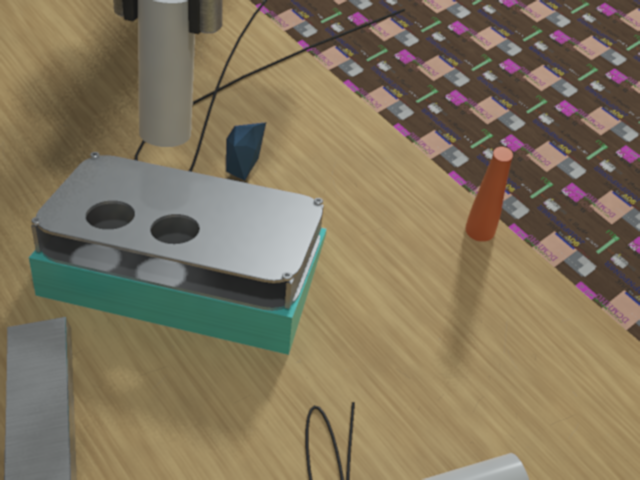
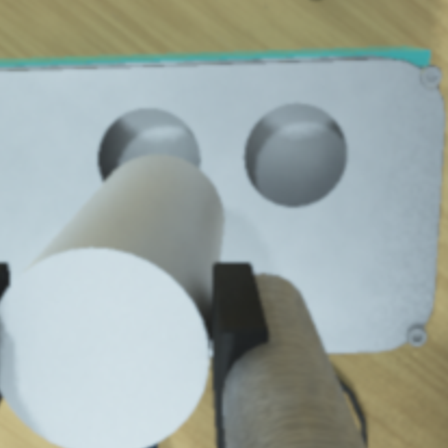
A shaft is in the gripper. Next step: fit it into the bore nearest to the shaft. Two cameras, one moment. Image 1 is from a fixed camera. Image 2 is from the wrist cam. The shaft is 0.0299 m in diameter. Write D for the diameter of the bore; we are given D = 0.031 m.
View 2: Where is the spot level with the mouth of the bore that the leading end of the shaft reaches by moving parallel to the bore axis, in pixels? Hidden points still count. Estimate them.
(167, 173)

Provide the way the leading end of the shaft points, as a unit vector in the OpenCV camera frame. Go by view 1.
[-0.14, 0.76, 0.63]

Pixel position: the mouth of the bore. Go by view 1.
(175, 228)

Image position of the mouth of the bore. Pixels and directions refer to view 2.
(149, 160)

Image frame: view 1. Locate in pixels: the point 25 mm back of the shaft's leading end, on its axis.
(165, 95)

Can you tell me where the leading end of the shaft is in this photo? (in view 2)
(159, 220)

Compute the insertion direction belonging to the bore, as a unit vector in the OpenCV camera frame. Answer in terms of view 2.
[0.00, -0.32, 0.95]

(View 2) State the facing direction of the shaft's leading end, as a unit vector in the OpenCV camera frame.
[0.06, -0.32, 0.95]

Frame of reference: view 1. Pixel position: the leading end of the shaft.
(165, 132)

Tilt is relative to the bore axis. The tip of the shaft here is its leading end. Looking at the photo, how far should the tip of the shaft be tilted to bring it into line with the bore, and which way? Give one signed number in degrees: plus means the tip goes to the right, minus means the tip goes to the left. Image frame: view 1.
3°

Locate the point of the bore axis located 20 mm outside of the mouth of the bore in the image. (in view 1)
(173, 203)

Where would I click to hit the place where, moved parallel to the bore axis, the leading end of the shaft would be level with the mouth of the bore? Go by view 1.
(169, 223)

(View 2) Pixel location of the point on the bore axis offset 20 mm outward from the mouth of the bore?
(145, 171)

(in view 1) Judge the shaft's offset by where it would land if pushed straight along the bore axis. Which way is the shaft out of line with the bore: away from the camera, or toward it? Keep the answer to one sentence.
It is out of line away from the camera.

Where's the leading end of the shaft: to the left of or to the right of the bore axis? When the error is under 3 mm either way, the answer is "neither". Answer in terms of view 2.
right

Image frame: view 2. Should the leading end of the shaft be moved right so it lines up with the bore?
no

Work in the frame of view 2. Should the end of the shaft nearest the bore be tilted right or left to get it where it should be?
left
